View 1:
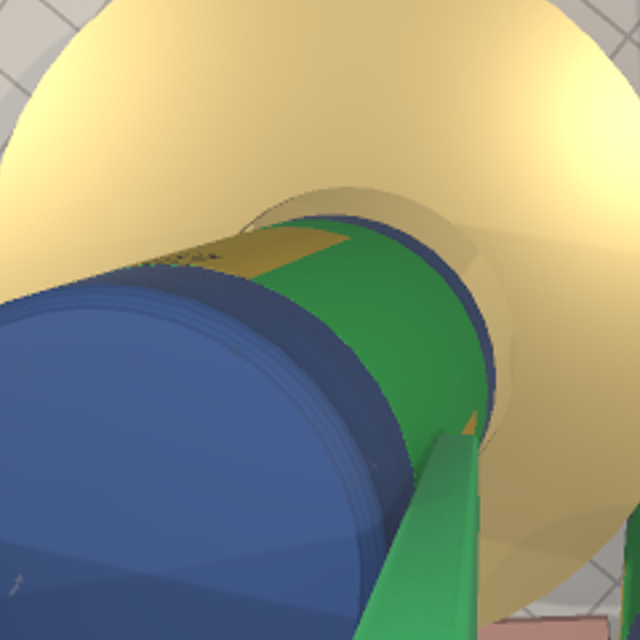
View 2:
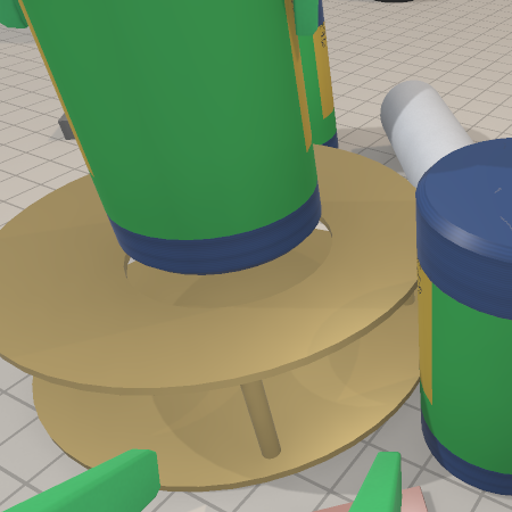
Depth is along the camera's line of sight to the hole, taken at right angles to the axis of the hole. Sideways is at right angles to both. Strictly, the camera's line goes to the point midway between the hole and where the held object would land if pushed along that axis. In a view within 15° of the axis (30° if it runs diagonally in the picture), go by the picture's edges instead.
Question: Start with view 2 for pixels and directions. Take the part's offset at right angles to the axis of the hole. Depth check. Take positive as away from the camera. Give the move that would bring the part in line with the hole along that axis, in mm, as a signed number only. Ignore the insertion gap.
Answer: +2

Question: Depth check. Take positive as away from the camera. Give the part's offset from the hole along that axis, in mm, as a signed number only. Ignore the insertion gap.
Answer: -2

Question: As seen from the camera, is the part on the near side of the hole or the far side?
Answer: near
